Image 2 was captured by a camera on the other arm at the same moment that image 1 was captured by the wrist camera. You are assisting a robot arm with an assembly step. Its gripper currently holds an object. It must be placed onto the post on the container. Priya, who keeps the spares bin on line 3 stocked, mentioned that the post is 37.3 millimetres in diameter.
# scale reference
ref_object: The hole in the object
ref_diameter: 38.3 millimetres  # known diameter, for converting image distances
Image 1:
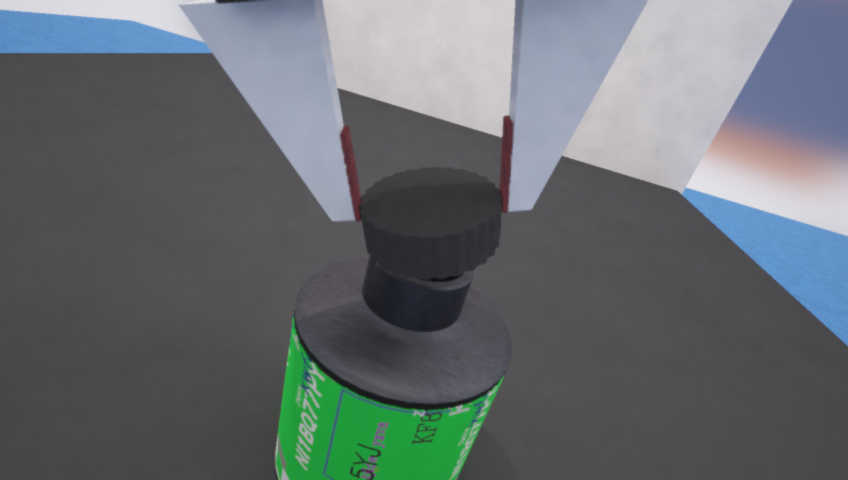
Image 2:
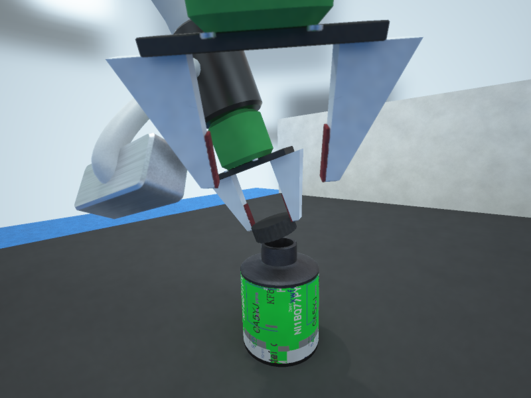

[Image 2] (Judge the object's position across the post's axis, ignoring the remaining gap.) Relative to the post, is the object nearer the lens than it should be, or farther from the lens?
Nearer
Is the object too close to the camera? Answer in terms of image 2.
Yes.
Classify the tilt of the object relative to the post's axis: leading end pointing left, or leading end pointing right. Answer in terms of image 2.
right
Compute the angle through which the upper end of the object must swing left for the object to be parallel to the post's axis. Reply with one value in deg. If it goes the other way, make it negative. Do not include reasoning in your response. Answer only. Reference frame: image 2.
-19
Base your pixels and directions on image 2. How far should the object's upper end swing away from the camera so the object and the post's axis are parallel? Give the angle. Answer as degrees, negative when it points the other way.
-1
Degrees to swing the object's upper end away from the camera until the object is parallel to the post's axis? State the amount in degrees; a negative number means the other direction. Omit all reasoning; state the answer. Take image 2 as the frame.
-1
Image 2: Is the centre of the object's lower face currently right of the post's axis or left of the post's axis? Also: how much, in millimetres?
left, 2 mm
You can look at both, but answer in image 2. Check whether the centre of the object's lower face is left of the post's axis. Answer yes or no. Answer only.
yes
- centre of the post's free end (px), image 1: (423, 256)
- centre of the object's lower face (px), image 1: (432, 236)
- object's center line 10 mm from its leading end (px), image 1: (430, 209)
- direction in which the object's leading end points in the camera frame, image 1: [0.06, 0.82, 0.57]
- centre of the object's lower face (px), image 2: (276, 233)
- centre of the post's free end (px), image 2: (278, 242)
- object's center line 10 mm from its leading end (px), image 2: (272, 224)
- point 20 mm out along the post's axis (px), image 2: (278, 223)
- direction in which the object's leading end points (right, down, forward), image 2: [0.35, 0.93, 0.13]
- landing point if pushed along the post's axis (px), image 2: (276, 243)
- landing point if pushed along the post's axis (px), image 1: (424, 264)
